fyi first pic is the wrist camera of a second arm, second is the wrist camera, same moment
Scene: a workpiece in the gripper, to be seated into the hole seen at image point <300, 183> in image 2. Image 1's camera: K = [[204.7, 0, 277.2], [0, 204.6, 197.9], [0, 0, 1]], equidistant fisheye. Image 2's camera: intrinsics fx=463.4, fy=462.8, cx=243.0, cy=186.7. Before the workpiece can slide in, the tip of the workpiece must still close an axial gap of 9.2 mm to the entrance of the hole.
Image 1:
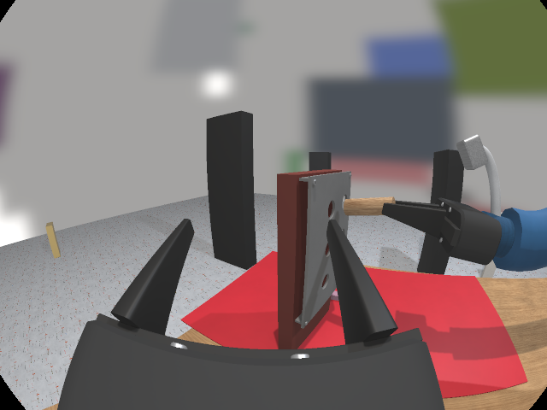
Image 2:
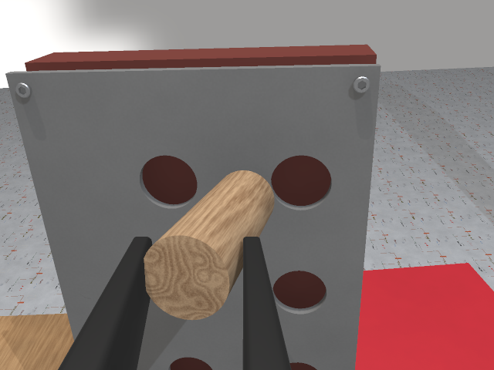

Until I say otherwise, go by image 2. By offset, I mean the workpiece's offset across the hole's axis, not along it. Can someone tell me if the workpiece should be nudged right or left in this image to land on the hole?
It should be nudged right.
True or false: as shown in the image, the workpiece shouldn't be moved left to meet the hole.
True
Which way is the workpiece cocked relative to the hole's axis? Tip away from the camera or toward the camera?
Away
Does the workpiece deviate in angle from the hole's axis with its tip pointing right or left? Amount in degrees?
Right, 8°
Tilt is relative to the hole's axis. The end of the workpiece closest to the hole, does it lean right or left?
It leans right.
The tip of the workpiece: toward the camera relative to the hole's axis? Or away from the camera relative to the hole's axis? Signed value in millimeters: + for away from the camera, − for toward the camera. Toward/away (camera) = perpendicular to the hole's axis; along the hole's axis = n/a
4
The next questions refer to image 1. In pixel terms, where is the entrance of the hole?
[344, 202]
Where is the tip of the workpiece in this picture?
[347, 207]
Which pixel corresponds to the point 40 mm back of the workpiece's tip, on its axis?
[377, 206]
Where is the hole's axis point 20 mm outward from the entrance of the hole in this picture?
[359, 204]
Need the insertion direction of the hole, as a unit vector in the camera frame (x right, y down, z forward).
[-0.80, -0.11, 0.59]
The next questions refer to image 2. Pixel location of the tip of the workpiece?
[244, 199]
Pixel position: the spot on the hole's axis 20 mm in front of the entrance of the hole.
[301, 210]
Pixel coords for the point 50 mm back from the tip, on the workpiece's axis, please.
[197, 261]
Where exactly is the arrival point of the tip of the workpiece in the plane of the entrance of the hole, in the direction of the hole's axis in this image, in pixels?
[247, 187]
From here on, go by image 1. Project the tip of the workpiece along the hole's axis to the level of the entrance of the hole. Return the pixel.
[340, 206]
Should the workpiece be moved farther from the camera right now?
Yes
